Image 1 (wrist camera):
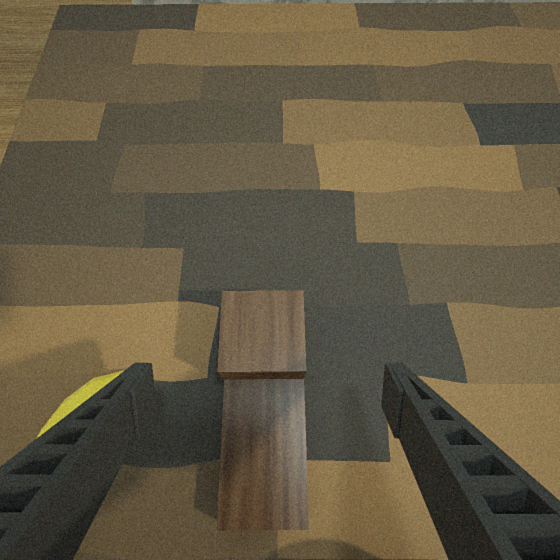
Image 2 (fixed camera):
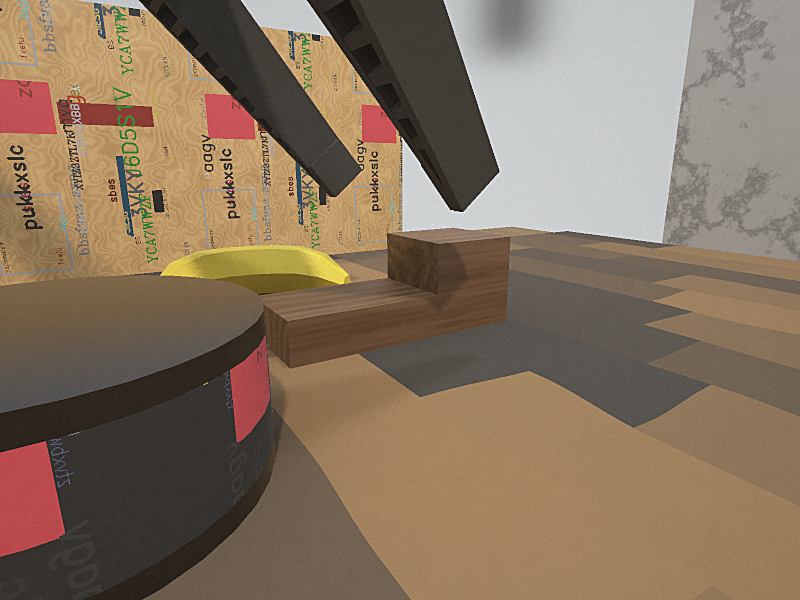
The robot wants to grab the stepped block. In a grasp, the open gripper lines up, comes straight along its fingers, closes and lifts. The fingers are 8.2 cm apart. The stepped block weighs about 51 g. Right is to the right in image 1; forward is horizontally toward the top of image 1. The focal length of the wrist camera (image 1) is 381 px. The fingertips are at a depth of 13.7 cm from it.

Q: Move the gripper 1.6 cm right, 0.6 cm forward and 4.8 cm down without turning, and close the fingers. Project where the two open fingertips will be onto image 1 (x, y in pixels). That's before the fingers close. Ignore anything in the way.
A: [219, 386] and [390, 386]

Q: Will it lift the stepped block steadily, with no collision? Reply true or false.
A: true
